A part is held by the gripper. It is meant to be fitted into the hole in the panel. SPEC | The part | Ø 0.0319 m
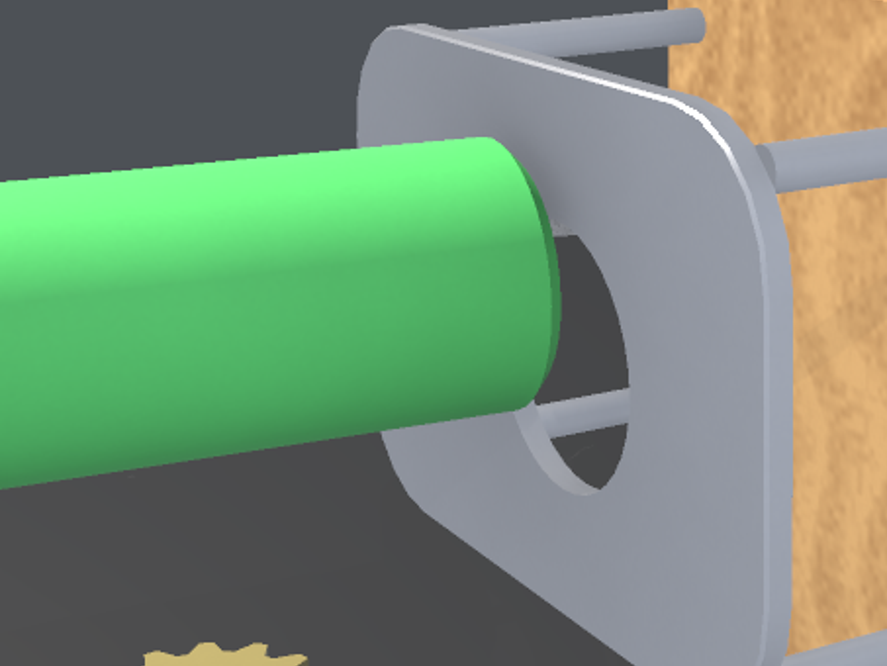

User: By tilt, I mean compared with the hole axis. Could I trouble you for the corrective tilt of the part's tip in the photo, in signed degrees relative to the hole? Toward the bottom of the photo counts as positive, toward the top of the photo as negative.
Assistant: -2°
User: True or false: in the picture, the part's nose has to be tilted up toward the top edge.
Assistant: True
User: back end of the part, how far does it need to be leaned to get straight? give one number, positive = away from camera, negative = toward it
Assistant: -4°
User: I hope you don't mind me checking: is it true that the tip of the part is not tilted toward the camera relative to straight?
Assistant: No
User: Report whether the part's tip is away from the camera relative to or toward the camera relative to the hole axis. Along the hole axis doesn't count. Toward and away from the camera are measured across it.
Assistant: away
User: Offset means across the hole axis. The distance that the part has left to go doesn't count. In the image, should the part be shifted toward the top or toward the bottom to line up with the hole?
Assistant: Toward the bottom
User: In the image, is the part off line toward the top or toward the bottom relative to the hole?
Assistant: Toward the top
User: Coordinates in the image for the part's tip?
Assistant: (512, 272)
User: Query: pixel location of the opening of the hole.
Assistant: (559, 357)
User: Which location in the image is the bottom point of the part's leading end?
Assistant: (528, 390)
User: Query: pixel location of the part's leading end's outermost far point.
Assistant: (471, 281)
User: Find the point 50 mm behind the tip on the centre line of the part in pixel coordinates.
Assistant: (79, 326)
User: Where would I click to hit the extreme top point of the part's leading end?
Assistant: (495, 154)
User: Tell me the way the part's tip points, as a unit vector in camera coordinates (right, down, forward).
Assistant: [0.90, -0.13, 0.41]
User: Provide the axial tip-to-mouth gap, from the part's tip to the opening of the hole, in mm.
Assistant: 1.1 mm
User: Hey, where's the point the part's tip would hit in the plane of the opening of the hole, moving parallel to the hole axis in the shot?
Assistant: (521, 271)
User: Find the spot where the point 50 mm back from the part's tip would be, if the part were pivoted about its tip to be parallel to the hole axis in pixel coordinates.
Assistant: (87, 339)
